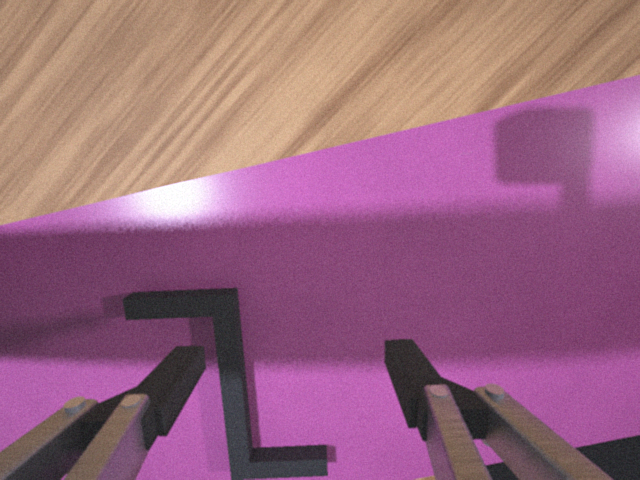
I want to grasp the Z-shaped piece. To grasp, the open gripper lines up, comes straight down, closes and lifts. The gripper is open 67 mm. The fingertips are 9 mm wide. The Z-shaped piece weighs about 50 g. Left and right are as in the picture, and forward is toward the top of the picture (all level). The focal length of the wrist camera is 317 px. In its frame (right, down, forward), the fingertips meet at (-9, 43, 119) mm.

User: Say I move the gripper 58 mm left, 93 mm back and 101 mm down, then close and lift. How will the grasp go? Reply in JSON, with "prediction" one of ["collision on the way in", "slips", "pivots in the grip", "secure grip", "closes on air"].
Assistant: {"prediction": "secure grip"}

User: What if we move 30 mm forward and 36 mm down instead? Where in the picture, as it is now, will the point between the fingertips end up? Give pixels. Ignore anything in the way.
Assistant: (299, 252)

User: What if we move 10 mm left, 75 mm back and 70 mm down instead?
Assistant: (288, 400)

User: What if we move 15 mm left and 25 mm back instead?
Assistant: (256, 412)

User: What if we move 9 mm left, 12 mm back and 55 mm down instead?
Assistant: (286, 319)
